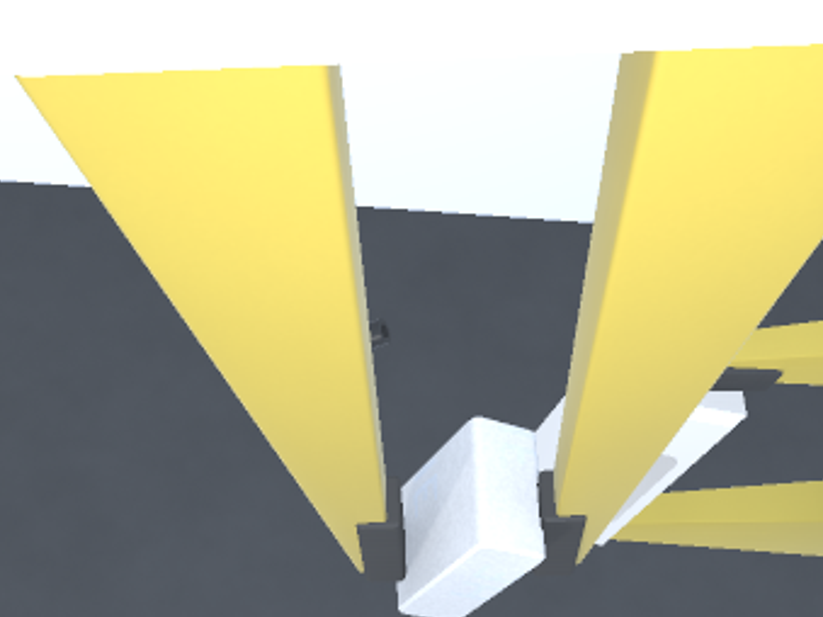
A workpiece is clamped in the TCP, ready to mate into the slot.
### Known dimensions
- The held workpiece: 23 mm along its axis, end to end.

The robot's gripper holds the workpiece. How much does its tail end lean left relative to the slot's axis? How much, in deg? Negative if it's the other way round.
0
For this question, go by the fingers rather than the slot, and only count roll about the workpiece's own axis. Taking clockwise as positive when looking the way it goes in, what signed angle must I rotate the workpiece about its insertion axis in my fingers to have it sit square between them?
-29°
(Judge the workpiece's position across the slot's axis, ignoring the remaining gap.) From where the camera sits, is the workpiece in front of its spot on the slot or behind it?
in front
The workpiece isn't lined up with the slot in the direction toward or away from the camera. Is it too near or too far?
Too near
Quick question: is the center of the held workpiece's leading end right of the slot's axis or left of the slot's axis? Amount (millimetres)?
Left, 28 mm
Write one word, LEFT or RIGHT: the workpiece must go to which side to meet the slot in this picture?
RIGHT
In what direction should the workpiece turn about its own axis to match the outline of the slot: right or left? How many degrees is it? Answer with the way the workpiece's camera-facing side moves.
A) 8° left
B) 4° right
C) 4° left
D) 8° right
A
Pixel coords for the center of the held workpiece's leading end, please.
[462, 464]
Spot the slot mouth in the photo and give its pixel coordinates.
[611, 490]
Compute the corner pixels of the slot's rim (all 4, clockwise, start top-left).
[615, 446], [684, 458], [607, 527], [545, 519]
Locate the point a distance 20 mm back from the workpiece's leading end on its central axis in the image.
[467, 570]
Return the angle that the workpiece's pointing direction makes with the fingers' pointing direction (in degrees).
90°
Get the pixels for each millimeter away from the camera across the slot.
2.2
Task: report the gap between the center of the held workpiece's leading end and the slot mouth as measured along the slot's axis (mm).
20 mm
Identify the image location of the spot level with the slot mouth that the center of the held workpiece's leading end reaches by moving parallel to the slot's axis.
[457, 365]
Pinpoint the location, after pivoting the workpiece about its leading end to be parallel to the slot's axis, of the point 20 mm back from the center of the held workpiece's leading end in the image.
[467, 570]
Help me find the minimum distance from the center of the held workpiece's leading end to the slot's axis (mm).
59 mm
